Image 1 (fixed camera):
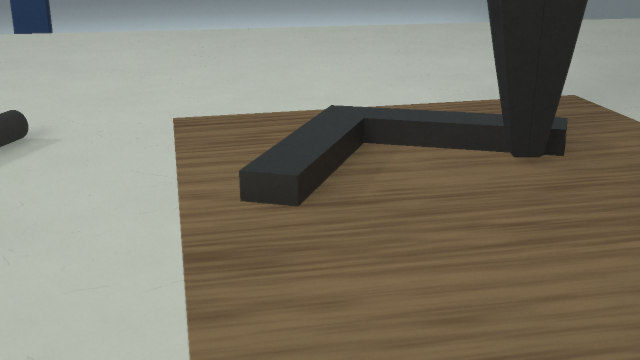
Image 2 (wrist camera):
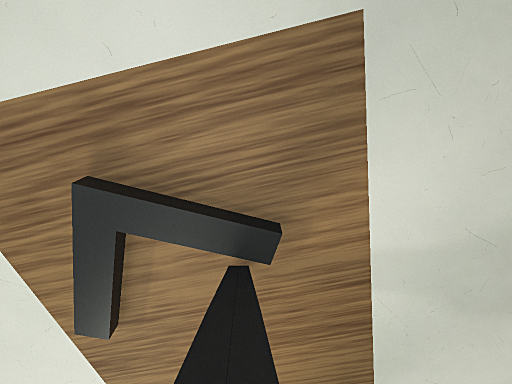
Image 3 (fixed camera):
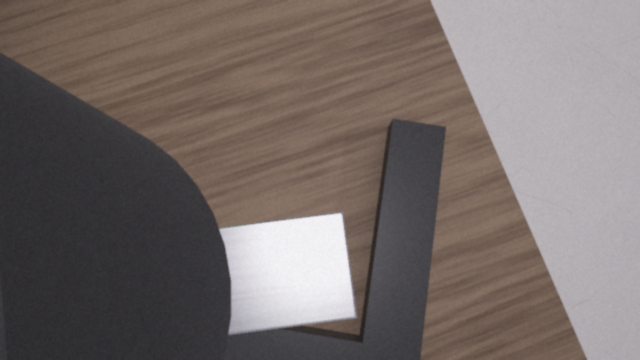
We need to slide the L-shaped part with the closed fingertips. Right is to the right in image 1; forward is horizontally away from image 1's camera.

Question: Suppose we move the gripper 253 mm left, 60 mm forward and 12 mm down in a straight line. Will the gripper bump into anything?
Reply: Yes.
